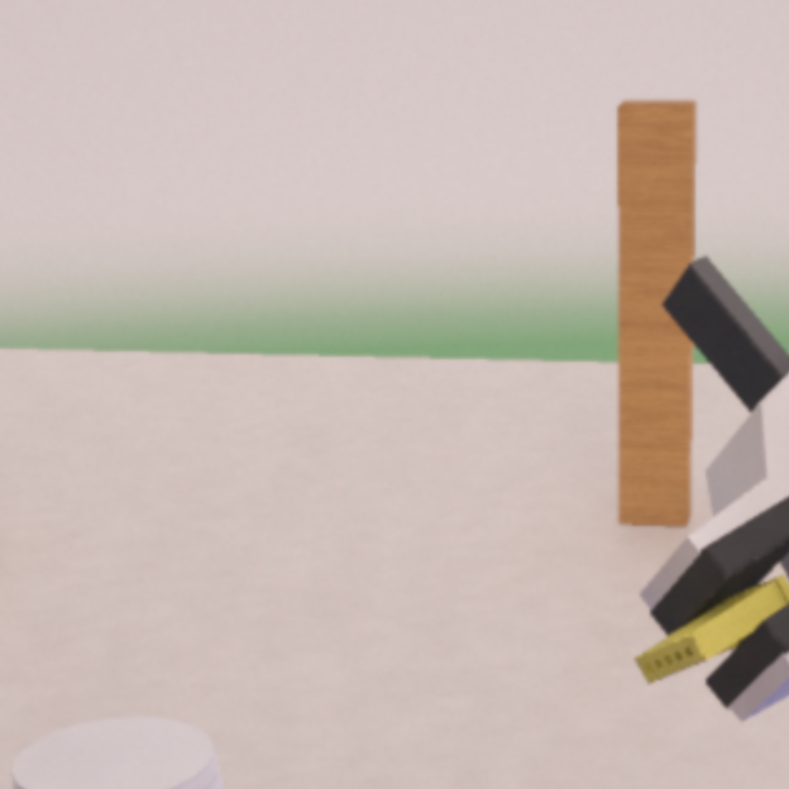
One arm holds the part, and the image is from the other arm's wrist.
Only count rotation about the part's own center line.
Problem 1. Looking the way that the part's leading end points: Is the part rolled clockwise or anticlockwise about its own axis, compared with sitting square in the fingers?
anticlockwise

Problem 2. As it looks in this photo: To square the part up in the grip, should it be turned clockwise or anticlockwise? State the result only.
anticlockwise

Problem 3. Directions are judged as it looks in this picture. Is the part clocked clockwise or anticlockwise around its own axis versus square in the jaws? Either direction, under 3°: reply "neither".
clockwise
